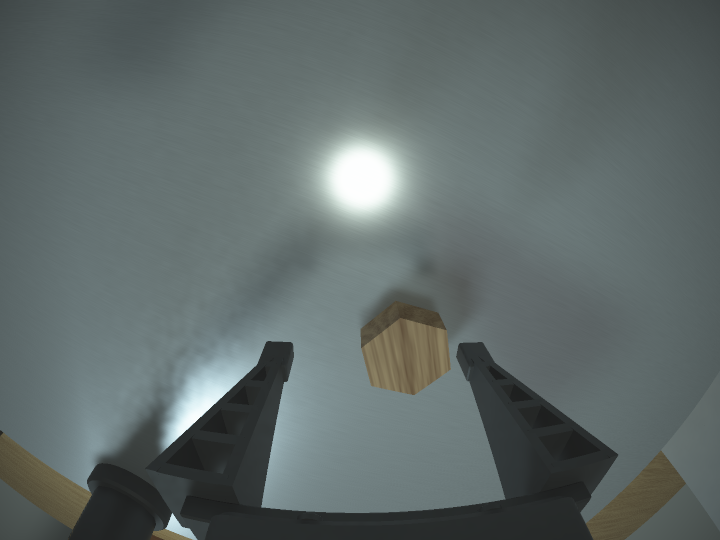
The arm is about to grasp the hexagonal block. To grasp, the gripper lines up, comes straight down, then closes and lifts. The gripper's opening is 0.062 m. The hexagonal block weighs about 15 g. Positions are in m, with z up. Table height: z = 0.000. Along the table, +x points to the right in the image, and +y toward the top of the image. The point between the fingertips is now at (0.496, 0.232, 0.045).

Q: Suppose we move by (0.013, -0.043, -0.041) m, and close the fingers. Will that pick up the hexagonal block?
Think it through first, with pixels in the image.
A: Open fingertips: (336, 374) and (449, 373)
Their height above the table: 0.004 m
Way in: clear.
The fingers overlap it by 0.013 m from their tips.
They only catch its edge, so the first finger pushes it aside.
Answer: No
